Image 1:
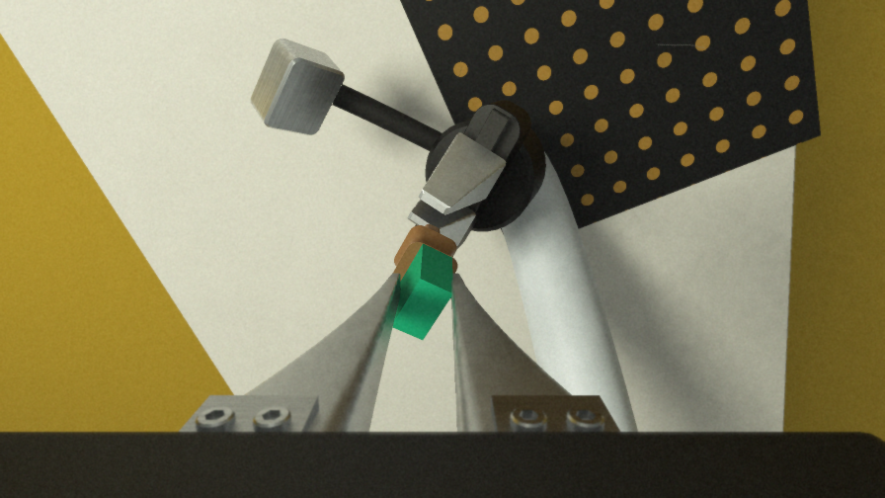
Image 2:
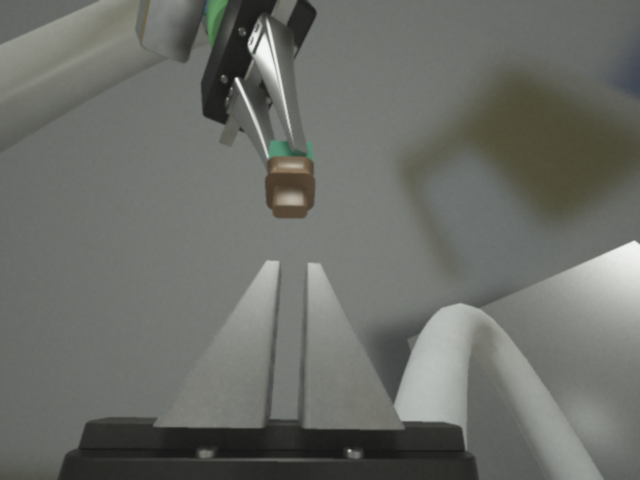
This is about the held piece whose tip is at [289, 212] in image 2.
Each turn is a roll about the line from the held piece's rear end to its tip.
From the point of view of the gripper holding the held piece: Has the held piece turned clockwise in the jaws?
yes
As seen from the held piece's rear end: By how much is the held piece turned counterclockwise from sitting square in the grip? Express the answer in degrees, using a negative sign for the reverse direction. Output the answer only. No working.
-28
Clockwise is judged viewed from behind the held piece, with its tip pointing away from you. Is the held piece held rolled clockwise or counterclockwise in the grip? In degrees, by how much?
28 degrees clockwise
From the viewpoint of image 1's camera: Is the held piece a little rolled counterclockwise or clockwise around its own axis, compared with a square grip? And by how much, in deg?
28 degrees clockwise
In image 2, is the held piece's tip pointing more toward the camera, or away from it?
toward
